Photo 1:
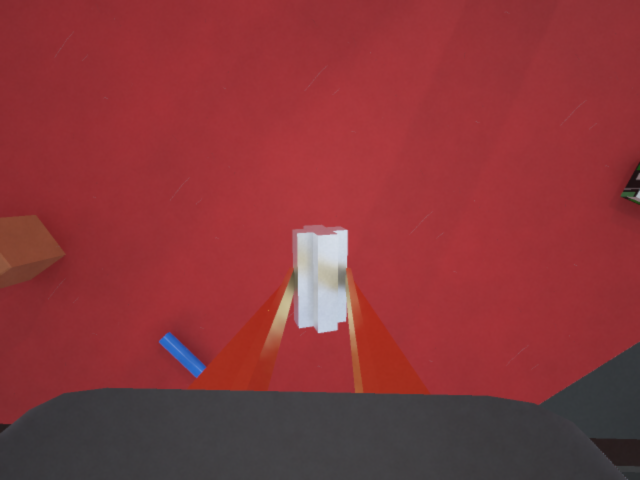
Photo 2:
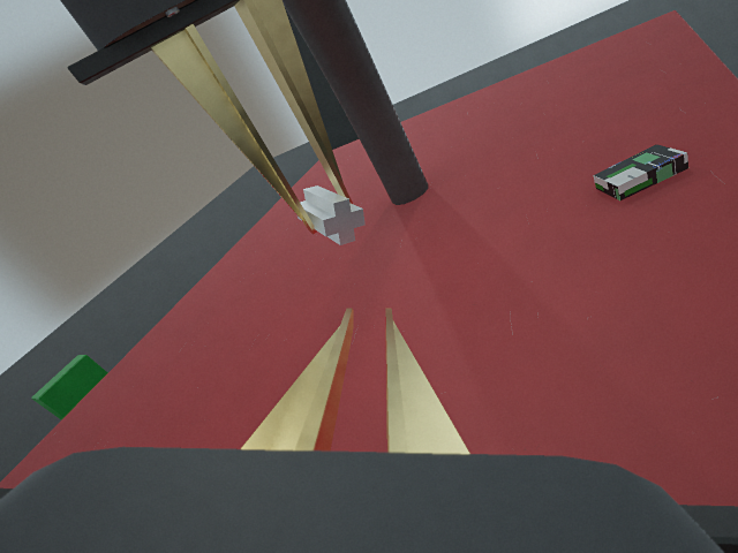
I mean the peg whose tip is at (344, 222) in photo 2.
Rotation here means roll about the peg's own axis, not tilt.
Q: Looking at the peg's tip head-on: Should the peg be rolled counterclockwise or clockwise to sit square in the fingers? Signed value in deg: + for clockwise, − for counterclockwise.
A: -19.7
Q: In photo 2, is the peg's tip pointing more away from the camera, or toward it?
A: Toward
